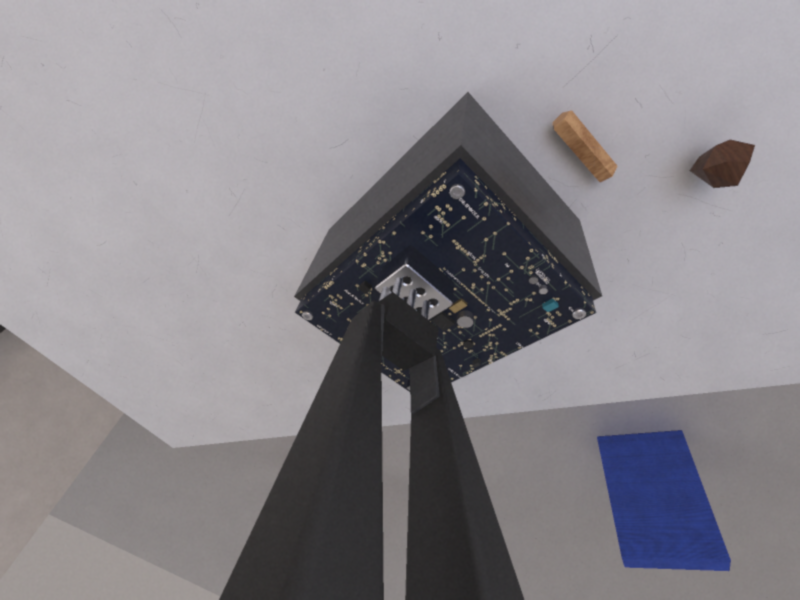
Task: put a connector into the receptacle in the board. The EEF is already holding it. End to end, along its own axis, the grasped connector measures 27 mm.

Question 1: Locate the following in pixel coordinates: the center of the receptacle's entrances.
(413, 296)
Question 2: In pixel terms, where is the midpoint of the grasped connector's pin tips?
(406, 296)
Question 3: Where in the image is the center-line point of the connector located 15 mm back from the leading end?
(400, 322)
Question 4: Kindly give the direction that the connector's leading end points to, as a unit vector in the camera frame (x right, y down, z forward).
[0.16, -0.70, 0.70]
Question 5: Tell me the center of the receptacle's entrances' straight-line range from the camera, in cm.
18.1 cm
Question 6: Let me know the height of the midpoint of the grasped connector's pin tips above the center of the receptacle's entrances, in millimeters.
6
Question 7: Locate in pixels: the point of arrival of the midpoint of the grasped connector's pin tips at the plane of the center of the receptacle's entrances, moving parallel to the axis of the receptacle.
(408, 287)
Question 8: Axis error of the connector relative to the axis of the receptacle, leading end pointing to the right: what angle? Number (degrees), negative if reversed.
0
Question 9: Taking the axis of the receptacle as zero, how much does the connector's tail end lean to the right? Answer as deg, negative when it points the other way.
0
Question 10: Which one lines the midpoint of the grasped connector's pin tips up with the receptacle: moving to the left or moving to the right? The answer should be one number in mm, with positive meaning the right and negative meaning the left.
3
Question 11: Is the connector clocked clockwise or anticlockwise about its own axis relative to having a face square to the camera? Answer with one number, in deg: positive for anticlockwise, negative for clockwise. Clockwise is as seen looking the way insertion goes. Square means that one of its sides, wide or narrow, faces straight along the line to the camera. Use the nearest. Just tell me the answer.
-35
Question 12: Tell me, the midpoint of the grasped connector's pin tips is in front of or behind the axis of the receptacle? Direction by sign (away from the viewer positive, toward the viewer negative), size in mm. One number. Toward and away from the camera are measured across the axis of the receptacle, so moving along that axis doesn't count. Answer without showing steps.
-5
